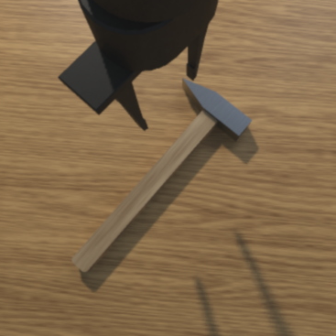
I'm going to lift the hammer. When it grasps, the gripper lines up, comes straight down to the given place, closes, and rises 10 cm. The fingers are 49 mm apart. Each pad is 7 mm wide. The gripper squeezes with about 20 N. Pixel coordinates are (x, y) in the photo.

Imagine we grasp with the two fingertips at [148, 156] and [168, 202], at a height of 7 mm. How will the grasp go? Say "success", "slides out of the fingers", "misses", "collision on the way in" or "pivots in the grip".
pivots in the grip
